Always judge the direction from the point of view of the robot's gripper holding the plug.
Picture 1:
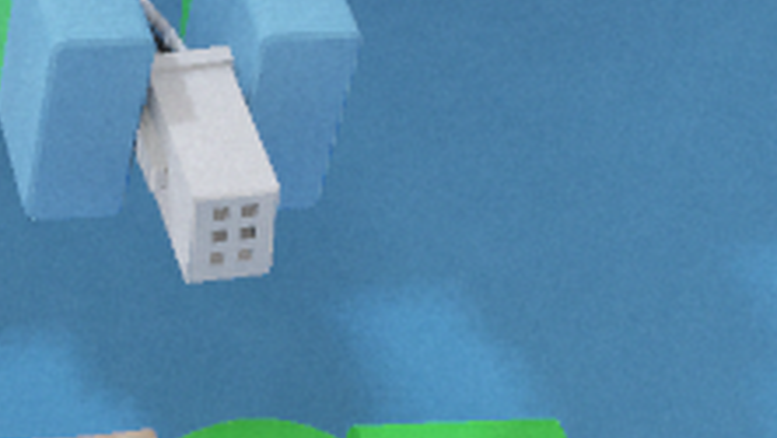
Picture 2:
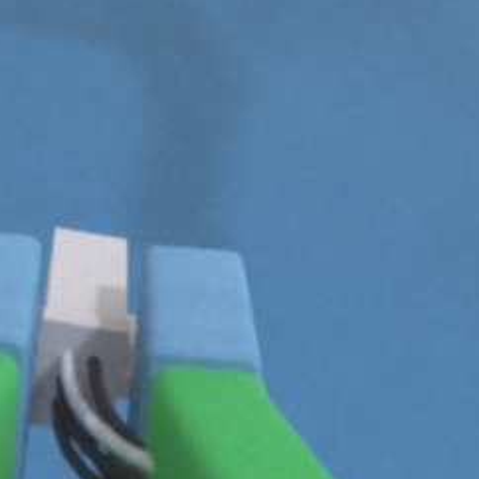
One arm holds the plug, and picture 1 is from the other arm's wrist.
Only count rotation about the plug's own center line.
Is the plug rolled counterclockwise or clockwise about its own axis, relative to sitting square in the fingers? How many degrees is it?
6° clockwise
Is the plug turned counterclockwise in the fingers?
no
